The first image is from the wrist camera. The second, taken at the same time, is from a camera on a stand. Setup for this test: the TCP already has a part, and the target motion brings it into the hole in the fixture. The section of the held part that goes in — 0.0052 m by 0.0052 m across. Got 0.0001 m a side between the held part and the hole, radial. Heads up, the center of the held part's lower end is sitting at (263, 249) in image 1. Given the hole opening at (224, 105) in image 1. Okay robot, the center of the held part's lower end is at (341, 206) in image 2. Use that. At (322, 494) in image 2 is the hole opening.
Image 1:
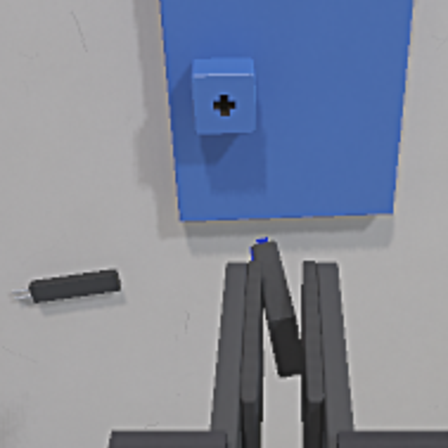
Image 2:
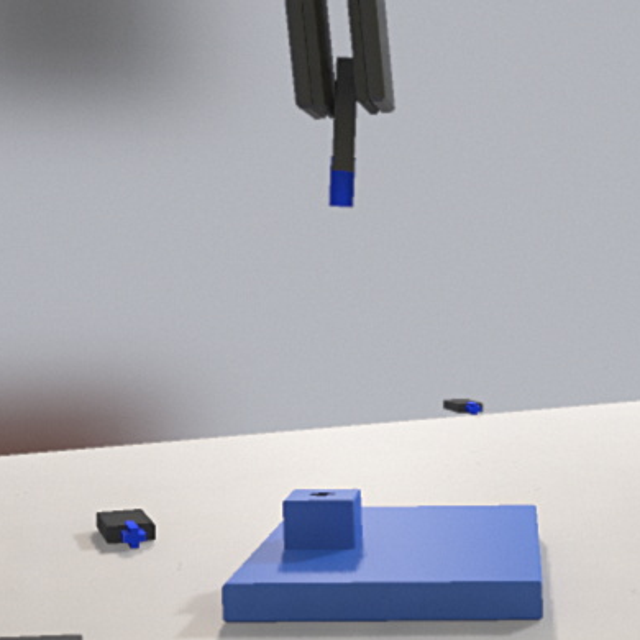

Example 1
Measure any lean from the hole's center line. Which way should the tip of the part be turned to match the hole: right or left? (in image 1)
Right

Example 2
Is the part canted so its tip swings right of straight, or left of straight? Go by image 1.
Left

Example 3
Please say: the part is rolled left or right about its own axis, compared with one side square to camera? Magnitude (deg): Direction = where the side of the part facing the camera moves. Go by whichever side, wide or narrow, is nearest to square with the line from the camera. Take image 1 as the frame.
Can't tell exactly from this view: probably between 17 degrees left and 11 degrees right. I'd look again from closer, or from another side.
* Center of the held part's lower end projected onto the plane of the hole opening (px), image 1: (250, 114)

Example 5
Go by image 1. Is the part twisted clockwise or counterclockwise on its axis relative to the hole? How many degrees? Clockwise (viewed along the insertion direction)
Hard to tell from this view: probably between 15 degrees clockwise and 13 degrees counterclockwise. A closer look or another angle would help.
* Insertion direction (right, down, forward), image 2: [0.02, 0.99, 0.15]

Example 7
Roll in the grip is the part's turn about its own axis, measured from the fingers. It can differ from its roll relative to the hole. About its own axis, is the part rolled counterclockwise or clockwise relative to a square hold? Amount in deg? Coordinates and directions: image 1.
Can't tell exactly from this view: somewhere between 16 degrees clockwise and 12 degrees counterclockwise. A closer look or another angle would help.
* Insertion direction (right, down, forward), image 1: [-0.07, -0.62, 0.78]

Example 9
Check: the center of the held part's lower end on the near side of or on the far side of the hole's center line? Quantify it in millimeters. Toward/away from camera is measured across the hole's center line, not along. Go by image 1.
3 mm to the far side

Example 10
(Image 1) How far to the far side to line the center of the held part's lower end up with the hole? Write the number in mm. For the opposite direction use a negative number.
-3

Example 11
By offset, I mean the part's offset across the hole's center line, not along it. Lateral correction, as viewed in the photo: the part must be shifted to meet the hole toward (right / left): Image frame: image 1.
Left

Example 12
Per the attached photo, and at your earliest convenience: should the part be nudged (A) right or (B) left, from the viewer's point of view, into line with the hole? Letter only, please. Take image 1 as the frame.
B

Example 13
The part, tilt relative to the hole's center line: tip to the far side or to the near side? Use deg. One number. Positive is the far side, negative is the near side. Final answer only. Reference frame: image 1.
0
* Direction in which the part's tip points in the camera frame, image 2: [-0.06, 0.99, 0.15]
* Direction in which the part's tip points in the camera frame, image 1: [-0.15, -0.61, 0.78]
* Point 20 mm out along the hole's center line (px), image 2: (319, 402)
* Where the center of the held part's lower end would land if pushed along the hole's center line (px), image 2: (349, 496)
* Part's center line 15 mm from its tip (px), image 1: (274, 295)
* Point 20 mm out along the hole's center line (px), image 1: (225, 140)

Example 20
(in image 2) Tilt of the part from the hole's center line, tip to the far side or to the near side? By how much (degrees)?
0 degrees
